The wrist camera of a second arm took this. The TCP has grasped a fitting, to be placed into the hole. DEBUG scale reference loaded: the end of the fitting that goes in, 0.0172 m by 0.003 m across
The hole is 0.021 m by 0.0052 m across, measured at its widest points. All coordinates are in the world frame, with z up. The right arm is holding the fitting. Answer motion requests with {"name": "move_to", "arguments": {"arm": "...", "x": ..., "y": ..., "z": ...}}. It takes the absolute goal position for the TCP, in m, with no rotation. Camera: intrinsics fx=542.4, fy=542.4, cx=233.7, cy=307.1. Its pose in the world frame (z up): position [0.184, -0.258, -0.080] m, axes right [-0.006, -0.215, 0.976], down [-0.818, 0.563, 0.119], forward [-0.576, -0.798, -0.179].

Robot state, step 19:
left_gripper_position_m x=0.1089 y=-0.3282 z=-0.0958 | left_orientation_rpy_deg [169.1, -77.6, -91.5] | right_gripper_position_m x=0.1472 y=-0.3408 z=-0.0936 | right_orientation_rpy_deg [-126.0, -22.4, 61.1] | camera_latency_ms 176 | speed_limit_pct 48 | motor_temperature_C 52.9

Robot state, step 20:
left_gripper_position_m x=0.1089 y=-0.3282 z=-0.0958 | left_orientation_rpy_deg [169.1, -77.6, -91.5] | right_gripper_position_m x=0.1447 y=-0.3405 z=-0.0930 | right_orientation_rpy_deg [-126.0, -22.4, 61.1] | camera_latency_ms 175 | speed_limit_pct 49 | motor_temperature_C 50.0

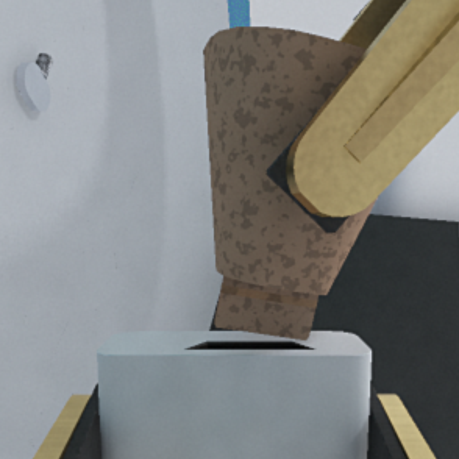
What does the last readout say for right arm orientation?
[-126.0, -22.4, 61.1]
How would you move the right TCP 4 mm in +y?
{"name": "move_to", "arguments": {"arm": "right", "x": 0.1447, "y": -0.3365, "z": -0.0930}}
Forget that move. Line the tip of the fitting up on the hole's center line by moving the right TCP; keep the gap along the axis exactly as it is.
{"name": "move_to", "arguments": {"arm": "right", "x": 0.1455, "y": -0.3386, "z": -0.0944}}
